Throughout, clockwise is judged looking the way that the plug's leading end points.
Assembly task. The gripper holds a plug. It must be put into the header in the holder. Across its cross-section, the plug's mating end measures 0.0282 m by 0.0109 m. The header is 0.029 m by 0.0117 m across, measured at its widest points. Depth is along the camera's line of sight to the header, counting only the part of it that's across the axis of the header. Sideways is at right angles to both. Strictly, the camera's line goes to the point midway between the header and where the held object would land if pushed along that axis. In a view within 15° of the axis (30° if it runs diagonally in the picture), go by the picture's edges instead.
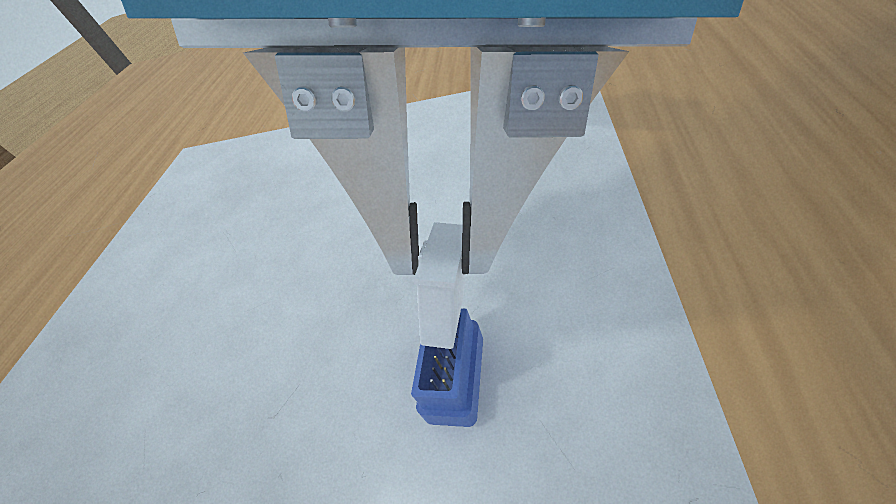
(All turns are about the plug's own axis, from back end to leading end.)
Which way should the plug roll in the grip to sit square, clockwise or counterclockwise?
Counterclockwise
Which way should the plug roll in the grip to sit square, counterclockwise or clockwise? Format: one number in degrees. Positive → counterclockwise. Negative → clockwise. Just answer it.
11
